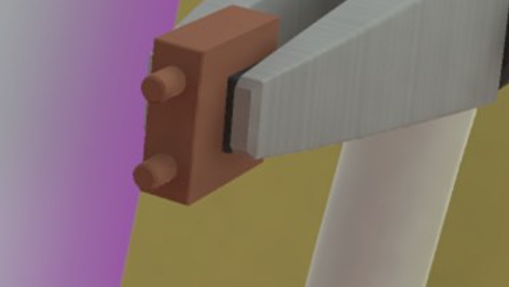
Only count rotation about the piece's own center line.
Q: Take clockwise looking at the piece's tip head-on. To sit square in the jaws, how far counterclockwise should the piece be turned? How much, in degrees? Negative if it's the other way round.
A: +1.7

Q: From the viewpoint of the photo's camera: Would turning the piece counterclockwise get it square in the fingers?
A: yes
